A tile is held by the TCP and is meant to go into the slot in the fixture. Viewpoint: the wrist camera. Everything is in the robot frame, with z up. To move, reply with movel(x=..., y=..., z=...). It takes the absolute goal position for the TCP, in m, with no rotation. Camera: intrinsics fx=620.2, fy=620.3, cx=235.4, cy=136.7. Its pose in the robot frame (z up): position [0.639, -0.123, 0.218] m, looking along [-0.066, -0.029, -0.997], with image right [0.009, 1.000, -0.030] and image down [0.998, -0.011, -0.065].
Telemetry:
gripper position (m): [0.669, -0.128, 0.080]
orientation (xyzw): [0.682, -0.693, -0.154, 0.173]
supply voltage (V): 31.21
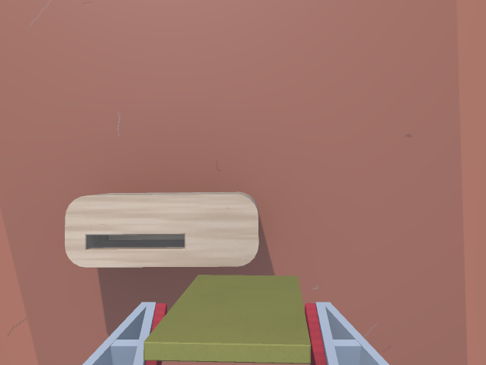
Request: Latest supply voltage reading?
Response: 31.21 V
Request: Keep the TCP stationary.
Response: movel(x=0.669, y=-0.128, z=0.080)
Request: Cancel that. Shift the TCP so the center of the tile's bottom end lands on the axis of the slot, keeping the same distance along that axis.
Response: movel(x=0.658, y=-0.162, z=0.080)
